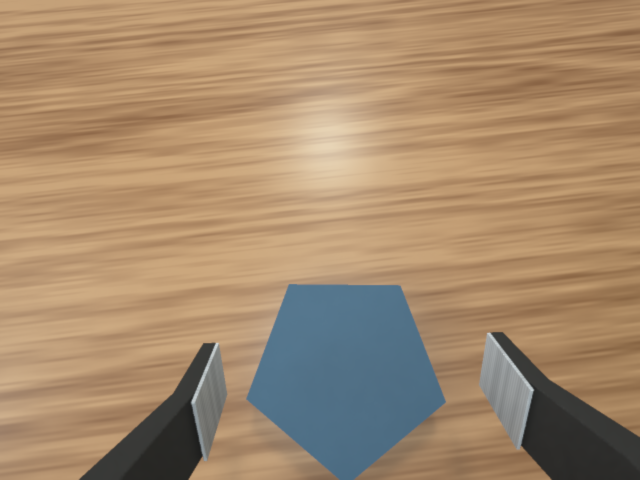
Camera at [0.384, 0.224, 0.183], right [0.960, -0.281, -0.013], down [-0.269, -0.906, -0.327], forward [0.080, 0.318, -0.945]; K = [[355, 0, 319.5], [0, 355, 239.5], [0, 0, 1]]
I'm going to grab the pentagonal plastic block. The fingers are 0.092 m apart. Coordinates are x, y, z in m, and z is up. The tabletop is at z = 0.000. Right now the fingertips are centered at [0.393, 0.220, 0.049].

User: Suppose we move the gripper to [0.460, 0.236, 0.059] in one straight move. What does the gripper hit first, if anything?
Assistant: Nothing

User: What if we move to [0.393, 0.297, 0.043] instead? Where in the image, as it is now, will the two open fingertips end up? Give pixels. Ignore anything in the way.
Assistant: [193, 190] and [402, 182]

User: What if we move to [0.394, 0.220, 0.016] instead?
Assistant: [245, 367] and [452, 359]
